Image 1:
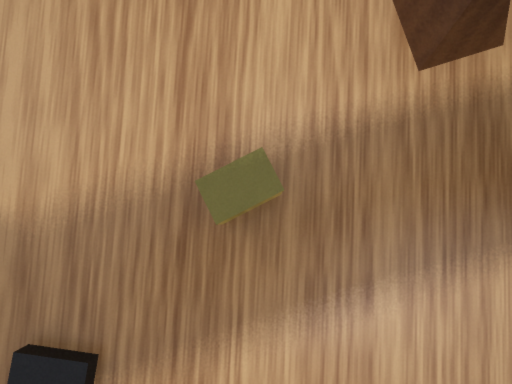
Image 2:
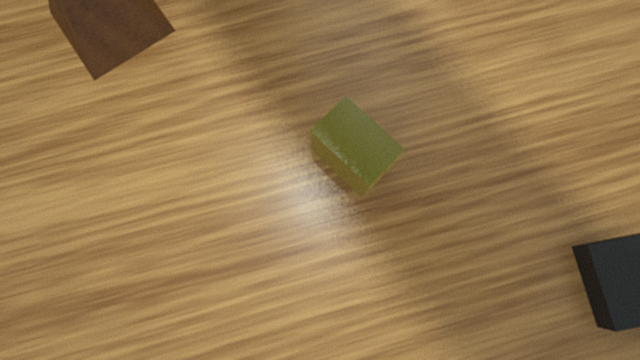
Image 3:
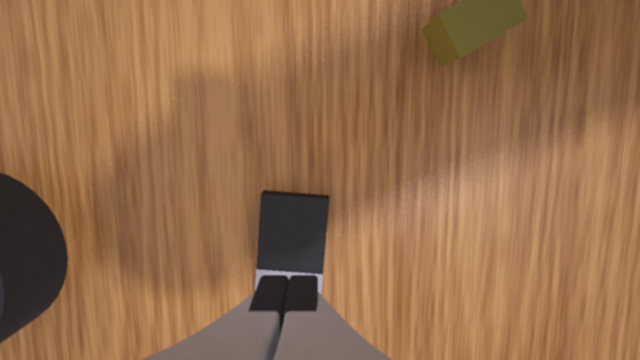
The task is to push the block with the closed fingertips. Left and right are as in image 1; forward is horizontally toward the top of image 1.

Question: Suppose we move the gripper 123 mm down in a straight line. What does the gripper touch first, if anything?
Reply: The paintbrush
